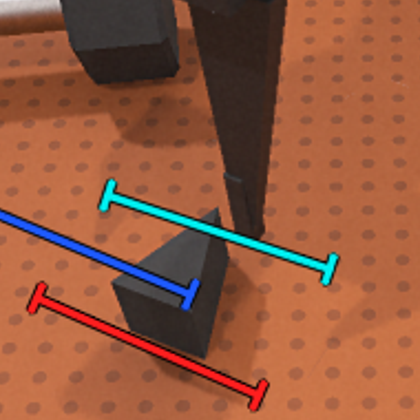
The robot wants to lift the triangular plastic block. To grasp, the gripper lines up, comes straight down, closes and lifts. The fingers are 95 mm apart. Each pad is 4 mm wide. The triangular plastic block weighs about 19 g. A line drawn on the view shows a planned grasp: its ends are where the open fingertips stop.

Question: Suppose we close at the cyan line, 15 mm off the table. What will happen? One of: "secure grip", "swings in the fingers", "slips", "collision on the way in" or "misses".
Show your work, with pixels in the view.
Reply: Open fingertips: [107, 195] and [329, 269]
Way in: clear.
The fingers overlap it by 12 mm from their tips.
Width at the pads: 2 mm
Once gripped, the pads press on it about 20° from head-on.
Weight: about 19 g
Center of mass: [181, 291], 29 mm horizontally from the middle of where it's gripped
The pads can hold that.
Answer: secure grip
